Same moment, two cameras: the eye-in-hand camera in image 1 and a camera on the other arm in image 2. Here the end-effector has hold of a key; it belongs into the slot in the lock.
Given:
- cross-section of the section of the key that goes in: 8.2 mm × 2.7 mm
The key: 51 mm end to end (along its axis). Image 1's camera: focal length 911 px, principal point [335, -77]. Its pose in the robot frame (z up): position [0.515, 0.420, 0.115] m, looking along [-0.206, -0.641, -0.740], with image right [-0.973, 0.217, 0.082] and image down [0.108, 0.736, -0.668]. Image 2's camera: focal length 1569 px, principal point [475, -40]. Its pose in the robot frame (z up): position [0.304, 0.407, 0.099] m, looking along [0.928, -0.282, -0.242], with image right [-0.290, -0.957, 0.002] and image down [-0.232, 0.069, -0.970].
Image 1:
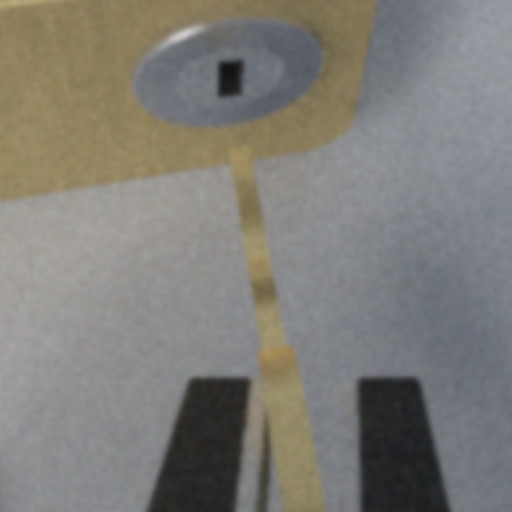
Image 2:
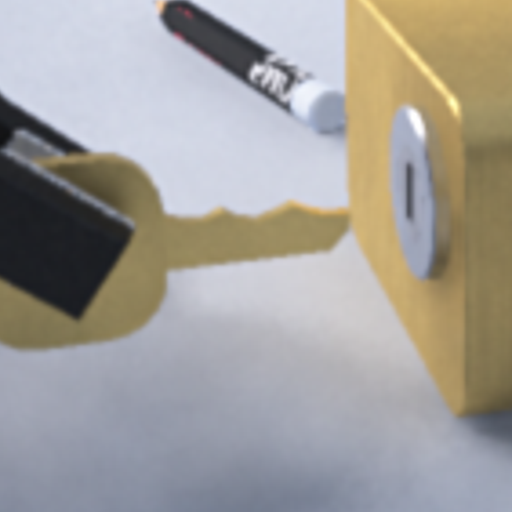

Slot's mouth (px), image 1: [230, 78]
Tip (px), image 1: [239, 151]
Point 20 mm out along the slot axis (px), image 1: [255, 224]
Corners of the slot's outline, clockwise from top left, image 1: [217, 61], [243, 57], [243, 94], [218, 98]
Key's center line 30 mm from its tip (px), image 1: [284, 408]
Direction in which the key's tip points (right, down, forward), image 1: [-0.22, -0.73, 0.64]
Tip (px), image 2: [348, 218]
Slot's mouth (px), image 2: [410, 192]
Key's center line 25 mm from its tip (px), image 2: [169, 239]
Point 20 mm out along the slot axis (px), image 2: [270, 208]
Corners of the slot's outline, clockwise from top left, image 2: [406, 159], [412, 167], [413, 225], [407, 216]
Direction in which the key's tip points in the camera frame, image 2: [0.96, -0.07, 0.29]
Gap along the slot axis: 9 mm
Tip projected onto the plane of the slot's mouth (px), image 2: [409, 211]
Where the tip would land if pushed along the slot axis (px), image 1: [229, 90]
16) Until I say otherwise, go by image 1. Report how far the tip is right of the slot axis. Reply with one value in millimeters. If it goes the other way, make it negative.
0
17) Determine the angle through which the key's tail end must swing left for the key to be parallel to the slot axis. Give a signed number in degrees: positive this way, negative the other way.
0.4
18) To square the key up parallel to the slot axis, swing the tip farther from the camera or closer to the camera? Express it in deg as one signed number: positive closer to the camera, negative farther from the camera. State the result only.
0.1
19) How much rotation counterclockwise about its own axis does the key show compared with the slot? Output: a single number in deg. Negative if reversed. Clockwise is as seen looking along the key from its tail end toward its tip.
3.8
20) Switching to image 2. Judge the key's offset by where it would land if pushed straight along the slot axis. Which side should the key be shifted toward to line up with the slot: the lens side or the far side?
the lens side
